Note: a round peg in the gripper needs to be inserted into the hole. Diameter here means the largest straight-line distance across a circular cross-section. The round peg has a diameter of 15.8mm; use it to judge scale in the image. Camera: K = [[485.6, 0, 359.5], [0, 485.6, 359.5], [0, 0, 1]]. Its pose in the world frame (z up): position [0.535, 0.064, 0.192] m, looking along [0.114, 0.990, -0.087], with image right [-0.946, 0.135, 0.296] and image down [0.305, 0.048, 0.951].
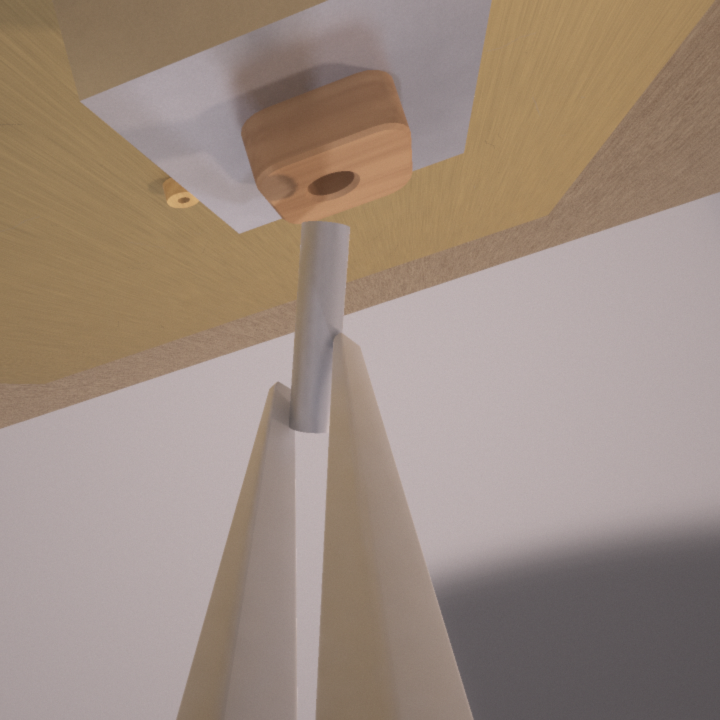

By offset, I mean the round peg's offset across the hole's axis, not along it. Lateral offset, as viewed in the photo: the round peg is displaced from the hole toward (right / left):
Left
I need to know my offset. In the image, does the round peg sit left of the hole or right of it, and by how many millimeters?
Left of it, 5.9 mm
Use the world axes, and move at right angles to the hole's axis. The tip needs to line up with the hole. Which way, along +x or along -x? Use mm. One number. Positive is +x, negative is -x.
-5.5
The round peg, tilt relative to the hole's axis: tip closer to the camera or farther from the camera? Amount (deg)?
Closer, 11 degrees
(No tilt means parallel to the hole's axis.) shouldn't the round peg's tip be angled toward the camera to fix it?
no
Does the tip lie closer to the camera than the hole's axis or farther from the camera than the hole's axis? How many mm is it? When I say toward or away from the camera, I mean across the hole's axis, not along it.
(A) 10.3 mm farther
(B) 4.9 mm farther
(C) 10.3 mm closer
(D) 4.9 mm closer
D
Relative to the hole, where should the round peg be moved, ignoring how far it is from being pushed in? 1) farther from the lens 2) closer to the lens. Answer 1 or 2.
1
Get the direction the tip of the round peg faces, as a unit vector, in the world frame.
[-0.39, -0.14, -0.91]
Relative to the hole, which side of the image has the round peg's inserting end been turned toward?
Right
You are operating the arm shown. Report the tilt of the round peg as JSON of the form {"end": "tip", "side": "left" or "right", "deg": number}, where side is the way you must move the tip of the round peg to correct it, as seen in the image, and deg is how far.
{"end": "tip", "side": "left", "deg": 22}
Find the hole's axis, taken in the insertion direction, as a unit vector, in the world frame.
[0.00, 0.00, -1.00]
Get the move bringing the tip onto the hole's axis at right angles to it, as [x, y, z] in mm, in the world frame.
[-5.5, 5.3, 0.0]
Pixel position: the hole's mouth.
(332, 187)
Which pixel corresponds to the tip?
(326, 225)
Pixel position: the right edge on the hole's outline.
(355, 179)
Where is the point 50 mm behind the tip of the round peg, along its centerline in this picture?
(315, 378)
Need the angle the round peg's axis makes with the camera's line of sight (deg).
81 degrees
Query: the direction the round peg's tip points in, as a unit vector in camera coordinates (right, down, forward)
[0.08, -0.99, -0.10]
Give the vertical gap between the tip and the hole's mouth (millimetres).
13.9 mm
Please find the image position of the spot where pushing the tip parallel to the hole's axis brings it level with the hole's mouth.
(313, 186)
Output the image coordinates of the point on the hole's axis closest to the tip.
(344, 225)
